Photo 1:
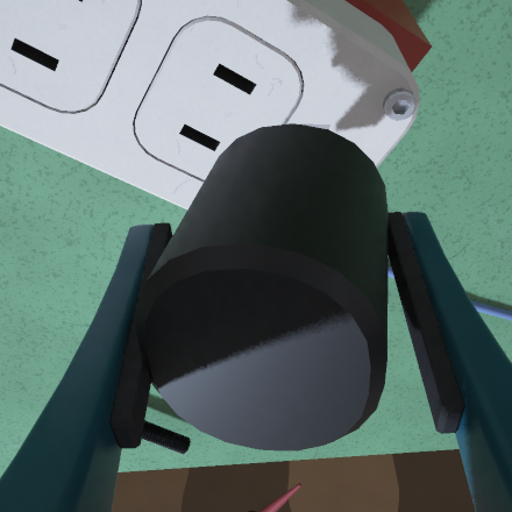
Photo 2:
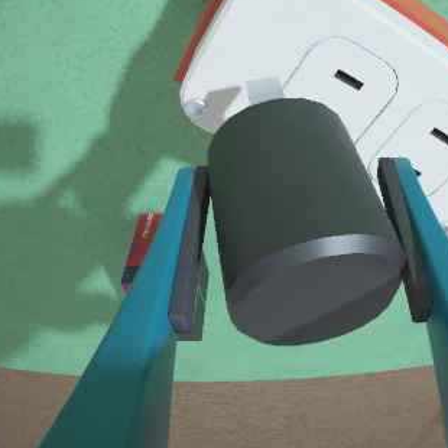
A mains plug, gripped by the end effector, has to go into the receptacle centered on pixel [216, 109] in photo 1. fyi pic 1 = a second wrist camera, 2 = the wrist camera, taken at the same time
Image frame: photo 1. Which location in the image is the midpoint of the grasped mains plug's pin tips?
[309, 164]

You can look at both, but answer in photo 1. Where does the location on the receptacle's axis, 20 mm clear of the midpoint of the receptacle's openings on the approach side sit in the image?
[209, 173]

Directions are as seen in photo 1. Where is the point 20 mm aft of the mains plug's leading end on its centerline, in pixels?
[292, 230]

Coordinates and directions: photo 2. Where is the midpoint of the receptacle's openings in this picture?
[332, 101]

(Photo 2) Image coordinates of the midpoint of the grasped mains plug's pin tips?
[263, 107]

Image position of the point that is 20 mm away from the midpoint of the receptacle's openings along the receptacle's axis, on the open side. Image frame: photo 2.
[343, 153]

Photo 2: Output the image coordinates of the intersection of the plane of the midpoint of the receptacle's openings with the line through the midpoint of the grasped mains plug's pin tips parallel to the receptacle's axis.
[264, 83]

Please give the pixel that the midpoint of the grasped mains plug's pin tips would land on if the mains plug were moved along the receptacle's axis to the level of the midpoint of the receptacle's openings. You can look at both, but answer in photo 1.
[305, 133]

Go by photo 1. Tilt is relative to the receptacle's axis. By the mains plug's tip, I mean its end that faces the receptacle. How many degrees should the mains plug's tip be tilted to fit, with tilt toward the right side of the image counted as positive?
-11°

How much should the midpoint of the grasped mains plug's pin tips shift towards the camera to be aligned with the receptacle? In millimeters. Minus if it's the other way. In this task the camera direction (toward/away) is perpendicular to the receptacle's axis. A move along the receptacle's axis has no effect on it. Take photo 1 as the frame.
4.7

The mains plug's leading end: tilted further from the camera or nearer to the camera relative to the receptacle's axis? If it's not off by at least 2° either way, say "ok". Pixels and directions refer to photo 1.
further

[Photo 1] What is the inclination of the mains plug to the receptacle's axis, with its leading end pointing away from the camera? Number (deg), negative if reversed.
6

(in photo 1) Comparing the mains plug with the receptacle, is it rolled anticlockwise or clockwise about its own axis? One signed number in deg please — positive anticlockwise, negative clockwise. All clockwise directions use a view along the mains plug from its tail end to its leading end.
34

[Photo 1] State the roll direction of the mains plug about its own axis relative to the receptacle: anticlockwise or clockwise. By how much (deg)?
anticlockwise, 34°
